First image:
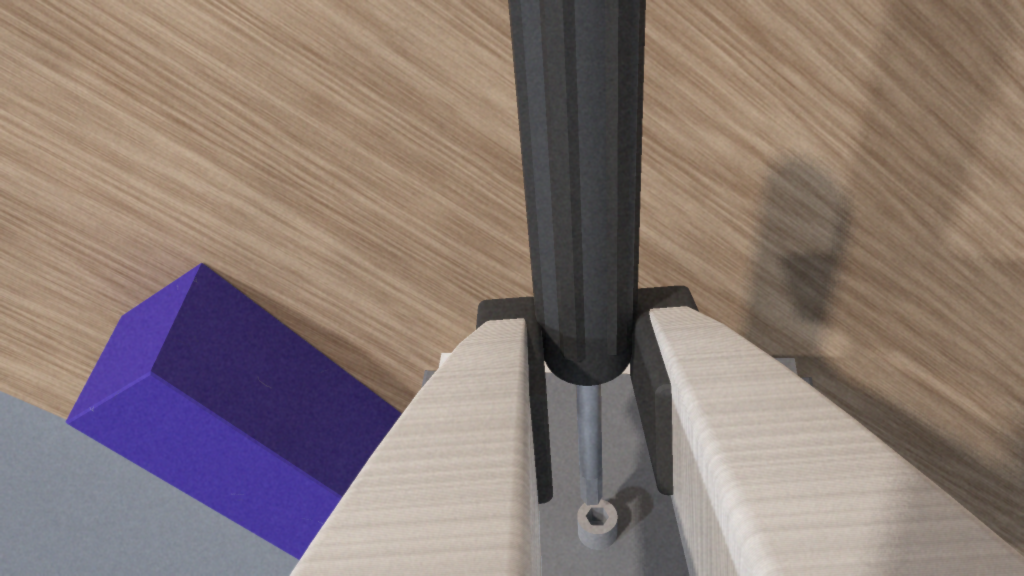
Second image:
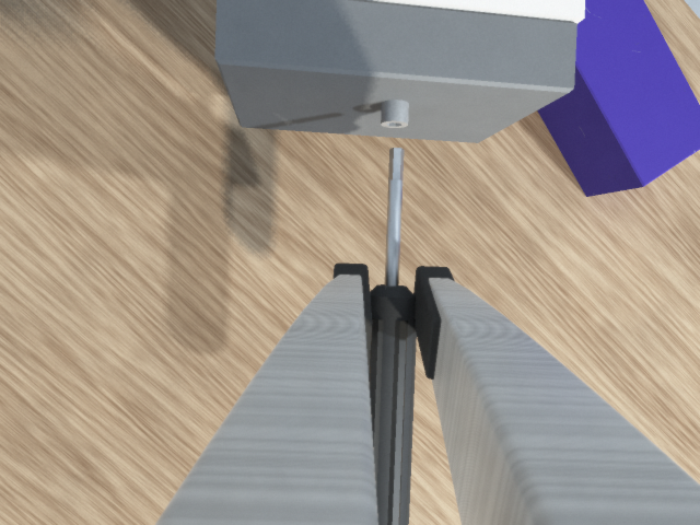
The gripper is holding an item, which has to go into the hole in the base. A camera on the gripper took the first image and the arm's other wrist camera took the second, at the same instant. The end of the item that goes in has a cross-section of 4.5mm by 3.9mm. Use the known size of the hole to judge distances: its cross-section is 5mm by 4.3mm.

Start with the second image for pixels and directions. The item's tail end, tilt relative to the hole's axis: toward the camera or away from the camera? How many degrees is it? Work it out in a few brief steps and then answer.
If it were straight, the item would be seen about 78° from end-on
It's seen about 78° from end-on
Its tail end leans 78 - 78 = 0°
=> 0°
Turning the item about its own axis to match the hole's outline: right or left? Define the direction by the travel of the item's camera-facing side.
Right
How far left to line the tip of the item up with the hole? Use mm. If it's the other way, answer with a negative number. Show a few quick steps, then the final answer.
Tip at (396, 148), hole at (394, 124)
Gap along the axis ≈ 7.4 mm
Pushed straight in, it lands at (397, 124)
Its miss has a component of 3.4 px right
Scale that way ≈ 3.21 px/mm
Offset = 3.4 / 3.21 = 1.1 mm
=> +1.1
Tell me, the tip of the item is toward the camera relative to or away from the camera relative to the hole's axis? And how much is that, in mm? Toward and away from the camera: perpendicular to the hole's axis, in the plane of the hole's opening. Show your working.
The second image: tip at (396, 148), hole at (394, 124)
The first image: tip at (591, 497), hole at (597, 516)
Let g be the gap along the axis, d the offset away from the second image's camera, and s the offset to the right in the second image
s ≈ 1.1 mm
In the second image it looks 7.2 mm out along the axis: 0.97 g + 0.25 d = 7.2
In the first image it looks 3.8 mm out along the axis: 0.52 g + 0.84 d - 0.14 s = 3.8
Solving: g = 7.4 mm, d = 0.1 mm
=> Away, 0.1 mm
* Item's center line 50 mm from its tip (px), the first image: (586, 335)
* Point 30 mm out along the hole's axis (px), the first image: (595, 432)
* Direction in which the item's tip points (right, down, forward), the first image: [0.08, 0.71, 0.70]
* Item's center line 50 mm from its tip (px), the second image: (390, 308)
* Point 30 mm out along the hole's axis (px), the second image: (390, 220)
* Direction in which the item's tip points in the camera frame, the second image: [0.04, -1.00, -0.02]
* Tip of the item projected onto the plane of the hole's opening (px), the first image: (592, 516)
